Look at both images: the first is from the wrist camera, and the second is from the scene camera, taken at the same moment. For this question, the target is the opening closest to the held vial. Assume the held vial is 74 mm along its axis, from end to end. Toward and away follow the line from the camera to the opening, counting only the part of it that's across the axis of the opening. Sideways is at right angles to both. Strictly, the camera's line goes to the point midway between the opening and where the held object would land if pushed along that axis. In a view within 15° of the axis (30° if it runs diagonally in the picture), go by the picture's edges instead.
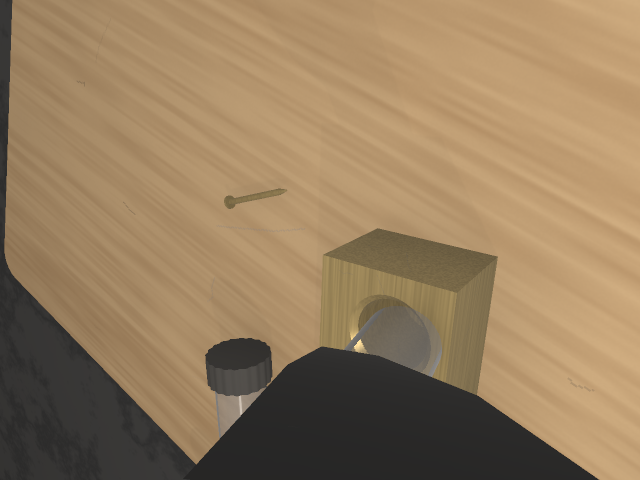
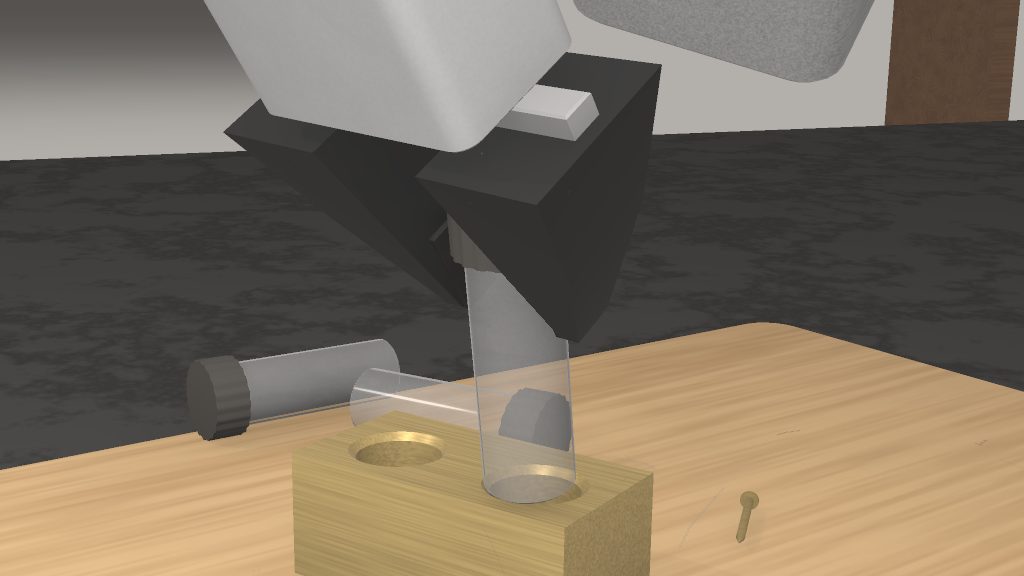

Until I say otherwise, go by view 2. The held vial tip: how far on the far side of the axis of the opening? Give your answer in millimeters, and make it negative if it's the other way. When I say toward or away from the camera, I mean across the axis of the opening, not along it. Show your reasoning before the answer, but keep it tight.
View 2: leading end at (530, 481), opening at (535, 484)
View 1: leading end at (403, 341), opening at (388, 338)
Let g be the gap along the axis, d the offset away from view 2's camera, and s the offset to the right in view 2
s ≈ -1.3 mm
In view 2 it looks 0.5 mm out along the axis: 0.93 g + 0.37 d = 0.5
In view 1 it looks -2.6 mm out along the axis: 0.62 g + 0.74 d - 0.26 s = -2.6
Solving: g = 3.2 mm, d = -6.6 mm
Final answer: -6.6
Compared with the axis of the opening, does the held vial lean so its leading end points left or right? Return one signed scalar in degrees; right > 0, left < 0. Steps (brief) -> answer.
Leading end at (530, 481)
30 mm back along its center line: (522, 373)
If it were straight, that would be at (532, 365)
The difference has a component of 9.8 px left
At about 4.14 px/mm, that's 9.8 / 4.14 = 2.4 mm
Its rear end leans asin(2.4 / 30) = 5° that way, so its leading end points right
Final answer: 5
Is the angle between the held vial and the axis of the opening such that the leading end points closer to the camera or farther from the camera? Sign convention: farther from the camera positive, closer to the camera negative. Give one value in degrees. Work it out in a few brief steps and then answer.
If it were straight, the held vial would be seen about 69° from end-on
It's seen about 59° from end-on
Its rear end leans 69 - 59 = 10° closer to the camera, so its leading end points farther from the camera
Final answer: 10
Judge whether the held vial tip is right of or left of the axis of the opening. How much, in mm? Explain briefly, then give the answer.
Leading end at (530, 481), opening at (535, 484)
Gap along the axis ≈ 3.2 mm
Pushed straight in, it lands at (529, 493)
Its miss has a component of 5.2 px left
Scale that way ≈ 3.98 px/mm
Offset = 5.2 / 3.98 = 1.3 mm
Final answer: 1.3 mm left
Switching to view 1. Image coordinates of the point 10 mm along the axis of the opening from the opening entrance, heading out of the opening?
(371, 351)
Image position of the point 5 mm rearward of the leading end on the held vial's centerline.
(398, 349)
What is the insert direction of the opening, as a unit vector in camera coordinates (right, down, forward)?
[0.57, -0.25, 0.79]
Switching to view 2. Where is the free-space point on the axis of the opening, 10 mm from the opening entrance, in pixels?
(535, 446)
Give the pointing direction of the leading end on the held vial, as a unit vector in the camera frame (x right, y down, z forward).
[0.07, 0.92, 0.38]
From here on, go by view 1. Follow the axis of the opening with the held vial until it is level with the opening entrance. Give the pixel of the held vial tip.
(408, 337)
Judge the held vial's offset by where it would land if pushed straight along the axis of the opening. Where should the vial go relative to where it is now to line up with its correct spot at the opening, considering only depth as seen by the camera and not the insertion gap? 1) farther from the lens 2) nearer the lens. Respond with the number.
1
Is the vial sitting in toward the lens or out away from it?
in
